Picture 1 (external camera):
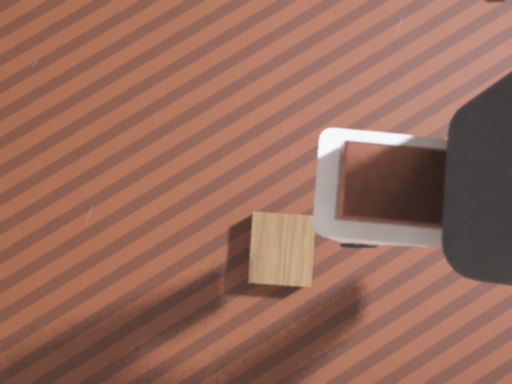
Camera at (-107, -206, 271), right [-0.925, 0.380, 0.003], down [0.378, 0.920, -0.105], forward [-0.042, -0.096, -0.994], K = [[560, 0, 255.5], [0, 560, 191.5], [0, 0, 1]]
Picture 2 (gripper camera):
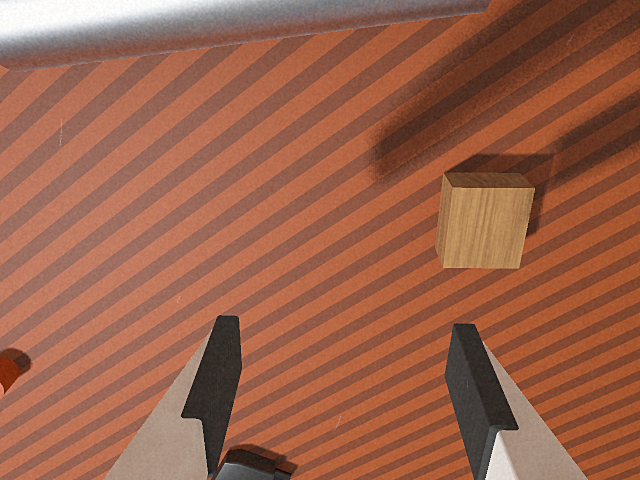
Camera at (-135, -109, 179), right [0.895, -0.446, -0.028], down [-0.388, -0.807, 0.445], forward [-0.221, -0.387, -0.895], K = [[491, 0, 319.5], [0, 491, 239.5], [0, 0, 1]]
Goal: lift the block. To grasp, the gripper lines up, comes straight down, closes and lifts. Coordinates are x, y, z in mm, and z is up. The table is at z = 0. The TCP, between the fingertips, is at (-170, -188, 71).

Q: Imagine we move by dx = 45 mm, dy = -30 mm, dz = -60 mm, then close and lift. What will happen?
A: It's held firmly, and lifts cleanly.

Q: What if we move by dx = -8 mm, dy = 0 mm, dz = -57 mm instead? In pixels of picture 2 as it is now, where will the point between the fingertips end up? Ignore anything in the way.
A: (322, 258)

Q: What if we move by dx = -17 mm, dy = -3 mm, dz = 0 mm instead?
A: (294, 375)

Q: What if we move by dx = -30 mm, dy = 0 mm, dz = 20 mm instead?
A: (237, 438)

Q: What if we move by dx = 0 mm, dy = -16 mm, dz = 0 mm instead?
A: (367, 386)
